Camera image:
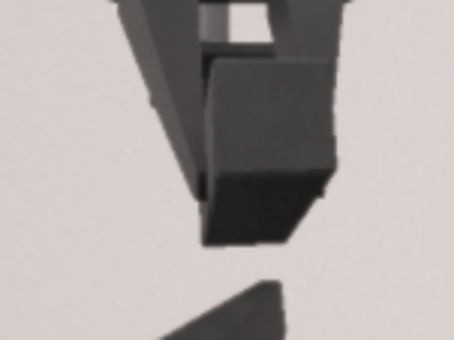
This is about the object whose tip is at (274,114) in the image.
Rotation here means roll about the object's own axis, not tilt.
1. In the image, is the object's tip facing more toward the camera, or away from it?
toward

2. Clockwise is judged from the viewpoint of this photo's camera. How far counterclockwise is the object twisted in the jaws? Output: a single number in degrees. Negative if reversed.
1

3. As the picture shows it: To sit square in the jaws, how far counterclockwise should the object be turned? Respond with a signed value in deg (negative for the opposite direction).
-1

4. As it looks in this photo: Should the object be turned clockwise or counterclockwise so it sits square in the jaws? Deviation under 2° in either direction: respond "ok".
ok
